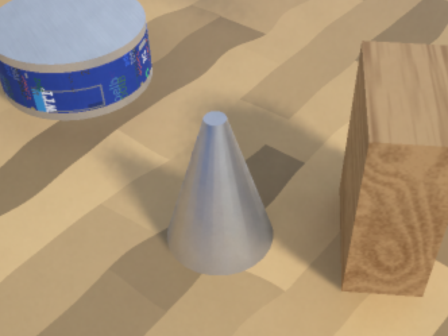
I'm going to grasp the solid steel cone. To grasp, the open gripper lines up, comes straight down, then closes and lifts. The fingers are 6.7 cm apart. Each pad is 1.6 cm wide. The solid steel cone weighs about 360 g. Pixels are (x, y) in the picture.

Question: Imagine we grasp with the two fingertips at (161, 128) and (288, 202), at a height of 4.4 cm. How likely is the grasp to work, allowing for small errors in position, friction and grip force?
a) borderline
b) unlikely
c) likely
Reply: c
